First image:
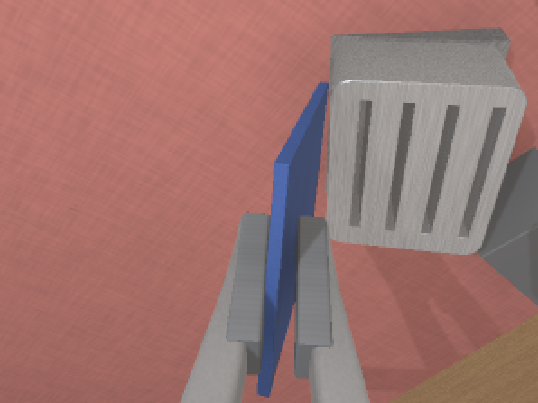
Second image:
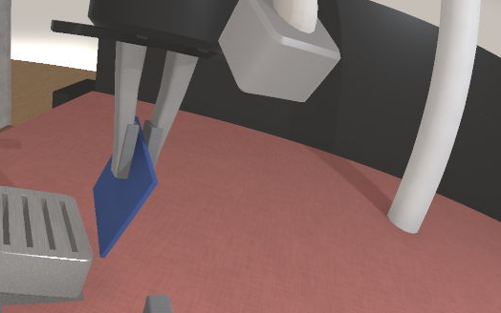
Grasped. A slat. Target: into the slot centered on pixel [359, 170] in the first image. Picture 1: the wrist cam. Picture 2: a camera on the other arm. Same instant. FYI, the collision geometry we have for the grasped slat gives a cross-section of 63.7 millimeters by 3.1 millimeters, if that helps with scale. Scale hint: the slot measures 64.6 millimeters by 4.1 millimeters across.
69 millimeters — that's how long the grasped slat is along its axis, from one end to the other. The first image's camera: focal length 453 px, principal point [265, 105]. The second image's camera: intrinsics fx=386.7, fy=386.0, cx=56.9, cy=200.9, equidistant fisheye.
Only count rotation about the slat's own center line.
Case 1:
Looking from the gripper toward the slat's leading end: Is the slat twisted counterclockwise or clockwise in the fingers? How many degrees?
clockwise, 2°

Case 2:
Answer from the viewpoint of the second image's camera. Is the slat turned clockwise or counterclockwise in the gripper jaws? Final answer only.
clockwise

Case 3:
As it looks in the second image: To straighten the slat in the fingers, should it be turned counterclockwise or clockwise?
counterclockwise

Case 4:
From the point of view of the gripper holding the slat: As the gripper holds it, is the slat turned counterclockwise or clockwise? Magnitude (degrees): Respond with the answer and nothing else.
clockwise, 2°

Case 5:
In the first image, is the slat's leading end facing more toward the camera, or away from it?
away
